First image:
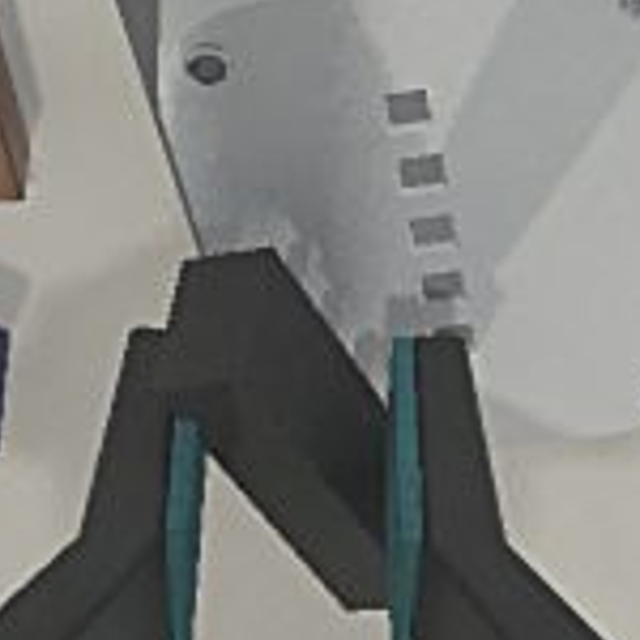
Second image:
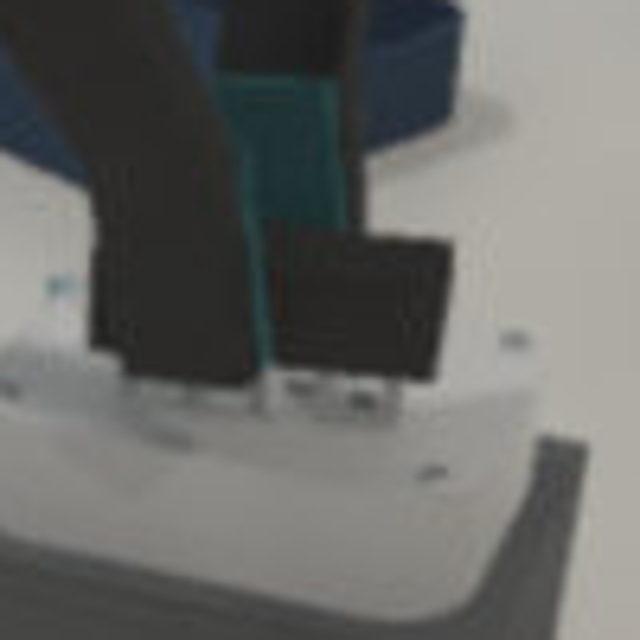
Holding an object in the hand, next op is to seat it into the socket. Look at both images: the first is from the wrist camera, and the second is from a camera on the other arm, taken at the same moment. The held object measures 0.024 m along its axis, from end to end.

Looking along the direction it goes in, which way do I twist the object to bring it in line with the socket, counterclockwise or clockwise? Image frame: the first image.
Twist it 14.1° clockwise.
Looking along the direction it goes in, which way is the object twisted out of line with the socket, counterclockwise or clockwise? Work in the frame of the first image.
It's twisted 14.1° counterclockwise out of line.
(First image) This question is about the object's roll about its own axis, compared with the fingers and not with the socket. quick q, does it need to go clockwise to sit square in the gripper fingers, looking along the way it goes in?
yes
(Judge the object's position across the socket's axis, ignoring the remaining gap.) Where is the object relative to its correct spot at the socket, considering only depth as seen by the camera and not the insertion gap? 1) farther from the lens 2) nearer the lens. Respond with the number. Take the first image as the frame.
1
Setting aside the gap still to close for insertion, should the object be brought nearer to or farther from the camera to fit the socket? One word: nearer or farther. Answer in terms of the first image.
nearer
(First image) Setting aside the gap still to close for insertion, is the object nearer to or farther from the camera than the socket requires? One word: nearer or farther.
farther
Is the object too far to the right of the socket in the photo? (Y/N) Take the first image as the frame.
N
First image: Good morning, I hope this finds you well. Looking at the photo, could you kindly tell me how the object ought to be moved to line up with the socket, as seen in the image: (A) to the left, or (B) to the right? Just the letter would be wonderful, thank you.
B
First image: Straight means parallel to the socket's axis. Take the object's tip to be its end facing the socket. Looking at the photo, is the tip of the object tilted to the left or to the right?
To the right.
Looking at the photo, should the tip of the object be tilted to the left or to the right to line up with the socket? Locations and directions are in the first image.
To the left.
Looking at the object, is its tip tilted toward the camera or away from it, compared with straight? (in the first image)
toward
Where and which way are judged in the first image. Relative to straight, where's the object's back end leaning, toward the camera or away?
It's leaning away from the camera.
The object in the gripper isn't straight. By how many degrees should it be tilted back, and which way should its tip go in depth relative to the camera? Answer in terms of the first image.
6.1°, tip away from the camera
